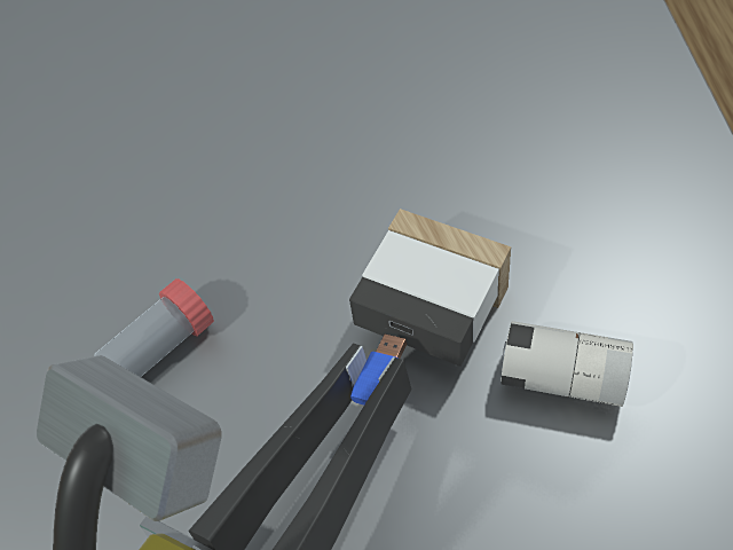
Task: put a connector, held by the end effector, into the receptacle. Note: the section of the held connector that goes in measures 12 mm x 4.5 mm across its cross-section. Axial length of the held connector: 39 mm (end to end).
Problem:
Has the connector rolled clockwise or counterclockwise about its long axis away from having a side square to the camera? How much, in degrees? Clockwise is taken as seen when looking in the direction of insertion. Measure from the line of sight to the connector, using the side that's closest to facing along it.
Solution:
counterclockwise, 27°
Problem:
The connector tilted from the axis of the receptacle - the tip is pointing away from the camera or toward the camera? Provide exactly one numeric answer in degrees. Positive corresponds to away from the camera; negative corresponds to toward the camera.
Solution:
1
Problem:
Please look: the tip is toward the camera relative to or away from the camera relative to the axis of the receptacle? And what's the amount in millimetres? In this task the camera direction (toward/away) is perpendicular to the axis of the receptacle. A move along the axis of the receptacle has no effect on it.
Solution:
away, 1.3 mm
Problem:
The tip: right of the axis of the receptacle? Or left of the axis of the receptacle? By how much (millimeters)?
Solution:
right, 0.3 mm
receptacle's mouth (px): (401, 327)
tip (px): (396, 338)
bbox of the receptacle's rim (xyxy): [389, 320, 412, 334]
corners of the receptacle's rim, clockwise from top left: (389, 320), (412, 329), (412, 334), (390, 326)
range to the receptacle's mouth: 47.6 cm
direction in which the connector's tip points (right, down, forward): [0.41, -0.77, 0.49]
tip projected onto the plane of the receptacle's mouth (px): (401, 329)
